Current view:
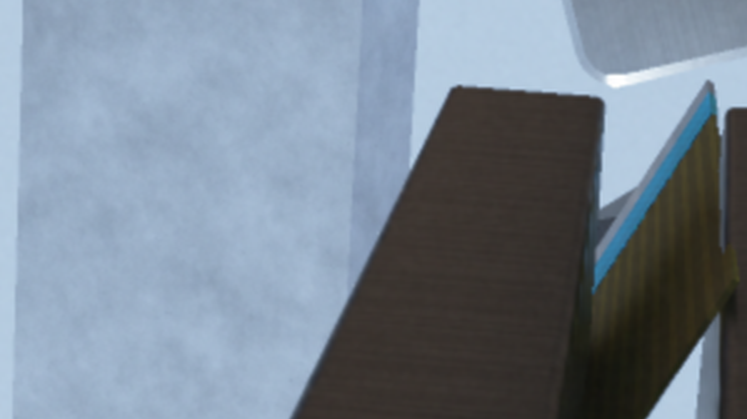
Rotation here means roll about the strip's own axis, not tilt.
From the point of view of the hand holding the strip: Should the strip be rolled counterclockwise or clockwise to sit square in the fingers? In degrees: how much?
Counterclockwise, 28°
